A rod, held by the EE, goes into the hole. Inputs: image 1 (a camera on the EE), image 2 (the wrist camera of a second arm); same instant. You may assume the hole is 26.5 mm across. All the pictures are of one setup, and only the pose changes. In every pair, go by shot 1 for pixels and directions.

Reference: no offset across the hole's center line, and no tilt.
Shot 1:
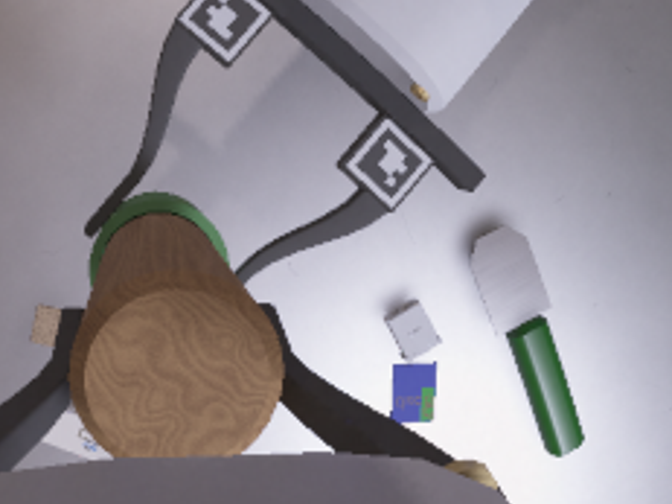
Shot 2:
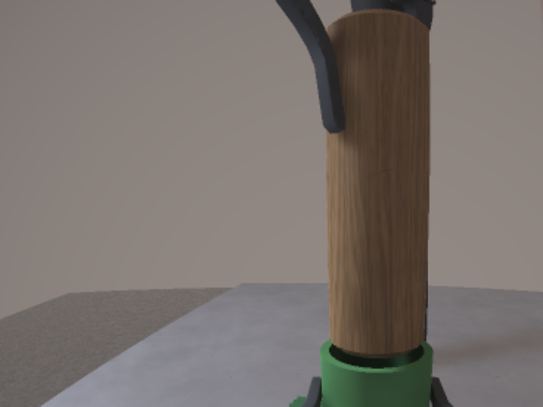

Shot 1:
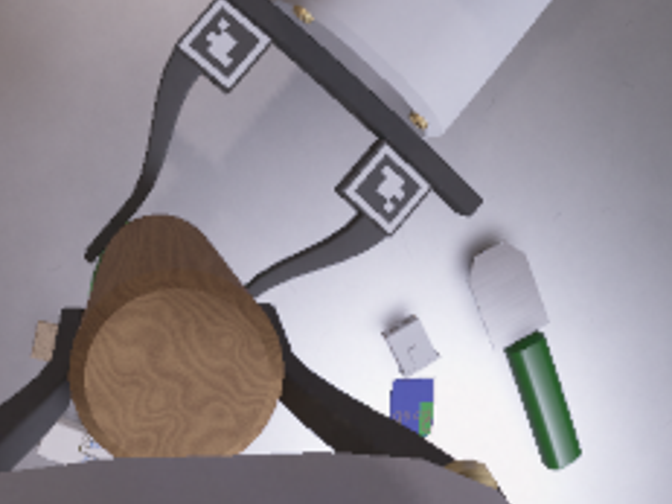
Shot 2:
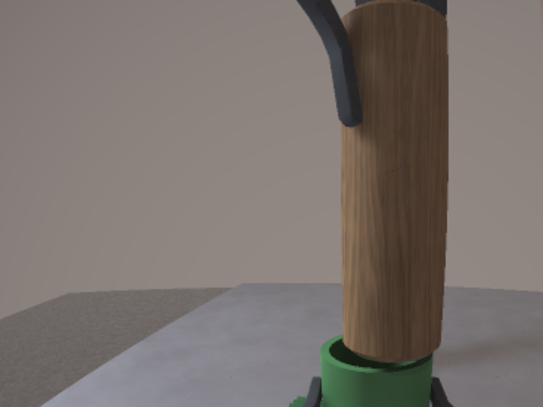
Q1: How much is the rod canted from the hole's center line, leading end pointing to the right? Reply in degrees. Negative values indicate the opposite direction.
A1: 0.0
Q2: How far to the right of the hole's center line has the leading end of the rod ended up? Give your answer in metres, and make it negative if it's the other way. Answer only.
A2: 0.000
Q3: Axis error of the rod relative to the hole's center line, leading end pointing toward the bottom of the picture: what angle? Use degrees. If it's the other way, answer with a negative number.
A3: 0.0
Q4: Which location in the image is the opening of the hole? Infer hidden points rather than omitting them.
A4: [159, 296]

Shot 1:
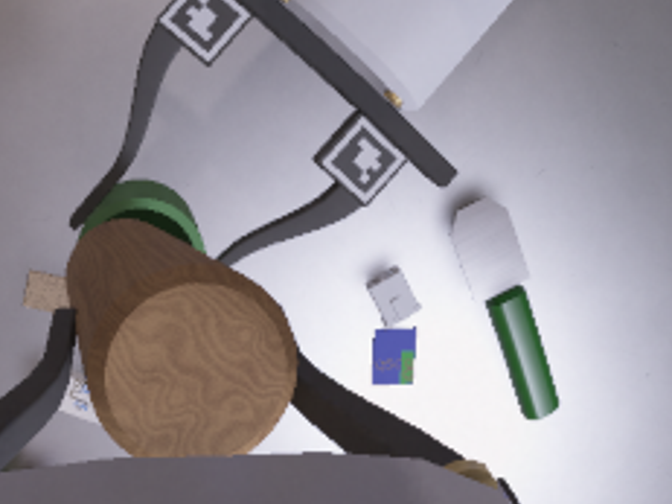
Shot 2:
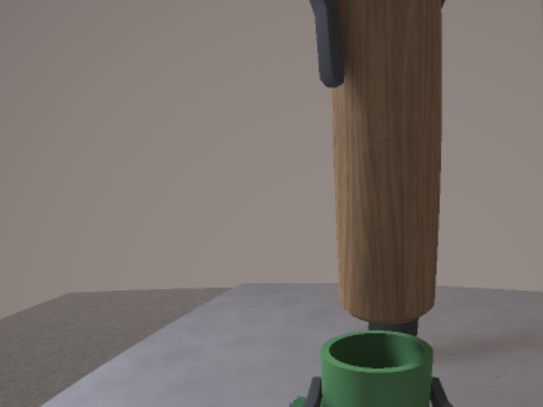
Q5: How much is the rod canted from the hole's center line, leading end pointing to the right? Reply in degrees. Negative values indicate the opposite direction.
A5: -6.7
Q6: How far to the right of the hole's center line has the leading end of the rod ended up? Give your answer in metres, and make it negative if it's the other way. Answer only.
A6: -0.004
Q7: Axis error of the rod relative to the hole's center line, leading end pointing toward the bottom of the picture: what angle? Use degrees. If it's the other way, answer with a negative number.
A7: 6.4
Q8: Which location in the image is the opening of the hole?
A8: [140, 264]

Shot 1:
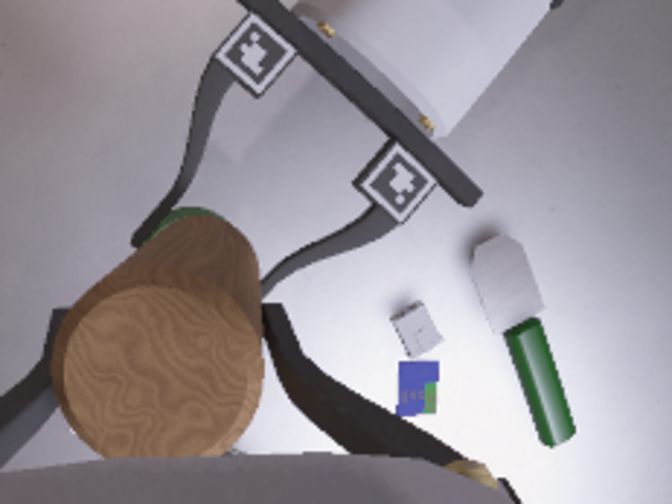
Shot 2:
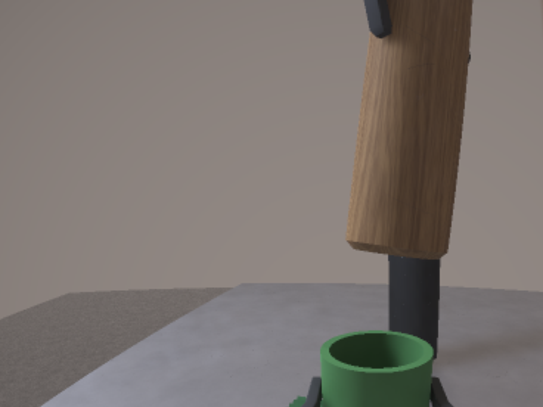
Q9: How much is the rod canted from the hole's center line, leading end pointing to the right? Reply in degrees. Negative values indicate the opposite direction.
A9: 7.9
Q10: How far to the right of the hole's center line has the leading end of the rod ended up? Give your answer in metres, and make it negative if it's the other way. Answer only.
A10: -0.001
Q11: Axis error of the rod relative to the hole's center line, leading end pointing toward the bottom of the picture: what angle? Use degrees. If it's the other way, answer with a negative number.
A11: 0.4
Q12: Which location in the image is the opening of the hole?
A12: [198, 277]

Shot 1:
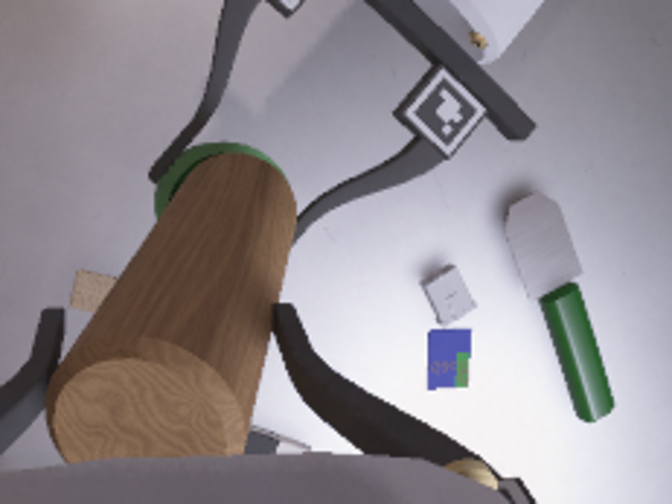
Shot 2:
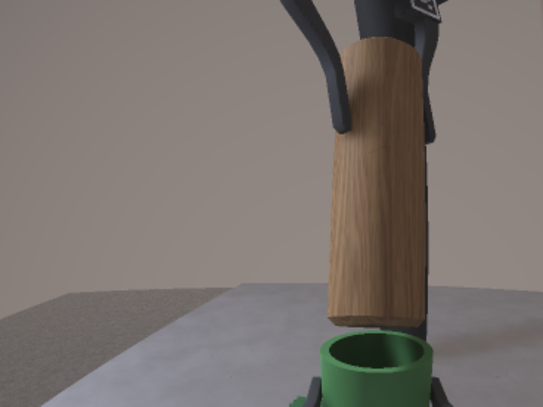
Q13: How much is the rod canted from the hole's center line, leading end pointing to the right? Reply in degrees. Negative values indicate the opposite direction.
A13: 14.4
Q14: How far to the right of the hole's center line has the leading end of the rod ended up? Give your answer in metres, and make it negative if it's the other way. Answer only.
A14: 0.002
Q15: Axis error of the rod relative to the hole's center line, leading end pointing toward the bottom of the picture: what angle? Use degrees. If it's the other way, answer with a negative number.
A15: -14.6
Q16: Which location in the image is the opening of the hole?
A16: [226, 212]
